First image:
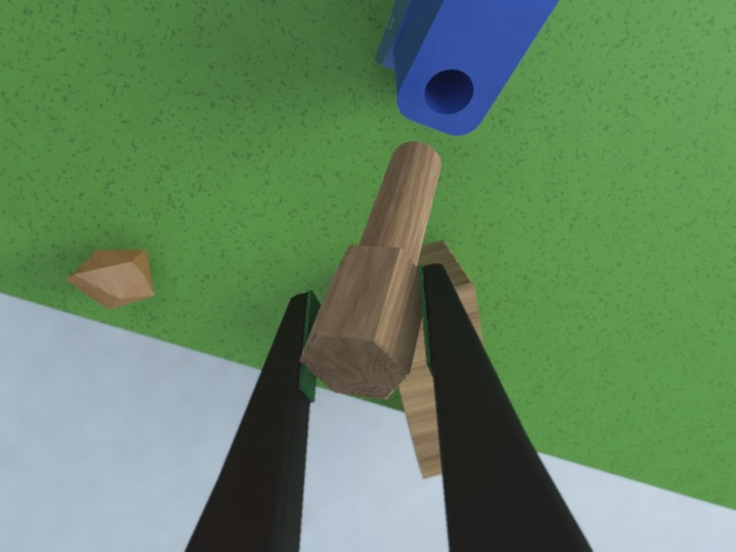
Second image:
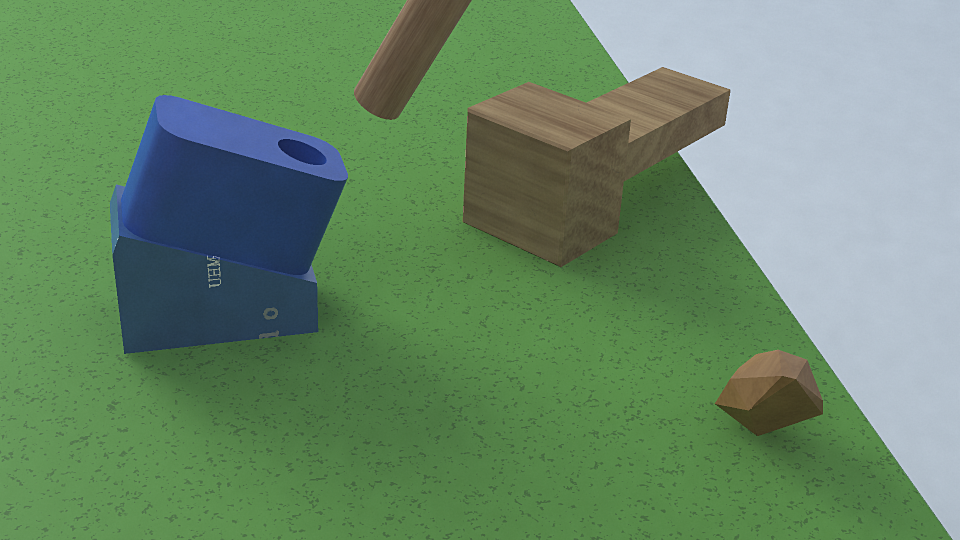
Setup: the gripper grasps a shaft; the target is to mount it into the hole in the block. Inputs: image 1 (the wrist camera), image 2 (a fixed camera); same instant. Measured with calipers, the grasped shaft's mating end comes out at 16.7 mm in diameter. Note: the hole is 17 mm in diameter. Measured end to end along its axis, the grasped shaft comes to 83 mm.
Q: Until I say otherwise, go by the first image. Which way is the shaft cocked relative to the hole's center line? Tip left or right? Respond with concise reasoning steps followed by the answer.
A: Tip at x=415, y=163
50 mm back along its center line: x=383, y=267
If it were straight, that would be at x=427, y=276
The difference has a component of 41.3 px left
At about 3.77 px/mm, that's 41.3 / 3.77 = 11.0 mm
Its rear end leans asin(11.0 / 50) = 13° that way, so its tip points right
Answer: Right
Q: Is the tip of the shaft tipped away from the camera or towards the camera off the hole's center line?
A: Away
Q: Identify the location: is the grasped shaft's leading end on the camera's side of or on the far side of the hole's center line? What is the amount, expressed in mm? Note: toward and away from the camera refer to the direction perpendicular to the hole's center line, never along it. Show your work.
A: The first image: tip at x=415, y=163, hole at x=449, y=92
The second image: tip at x=377, y=102, hole at x=302, y=151
Let g be the gap along the axis, d the offset away from the first image's camera, and s the offset to the right in the first image
s ≈ -14.4 mm
In the first image it looks 19.0 mm out along the axis: 0.5 g + 0.87 d + 0.06 s = 19.0
In the second image it looks 23.8 mm out along the axis: 0.93 g + 0.28 d + 0.22 s = 23.8
Solving: g = 26.8 mm, d = 7.5 mm
Answer: 7.5 mm to the far side
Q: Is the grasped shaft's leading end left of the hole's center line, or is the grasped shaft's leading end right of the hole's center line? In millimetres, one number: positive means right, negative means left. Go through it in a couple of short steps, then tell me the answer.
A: Tip at x=415, y=163, hole at x=449, y=92
Gap along the axis ≈ 26.6 mm
Pushed straight in, it lands at x=411, y=119
Its miss has a component of 41.3 px left
Scale that way ≈ 2.87 px/mm
Offset = 41.3 / 2.87 = 14.4 mm
Answer: -14.4
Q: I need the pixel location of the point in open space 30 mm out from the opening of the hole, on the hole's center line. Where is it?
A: x=458, y=142
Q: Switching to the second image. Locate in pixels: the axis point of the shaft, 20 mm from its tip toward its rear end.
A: x=406, y=54
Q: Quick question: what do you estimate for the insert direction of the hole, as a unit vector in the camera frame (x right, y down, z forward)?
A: [-0.40, 0.83, 0.38]
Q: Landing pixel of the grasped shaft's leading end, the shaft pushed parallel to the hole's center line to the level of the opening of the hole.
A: x=347, y=173
